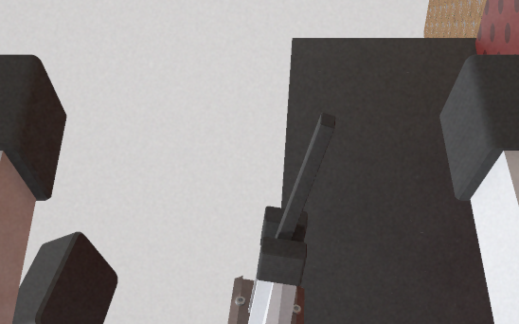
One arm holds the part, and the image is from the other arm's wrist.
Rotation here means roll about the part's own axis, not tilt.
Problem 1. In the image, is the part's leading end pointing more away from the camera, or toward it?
toward
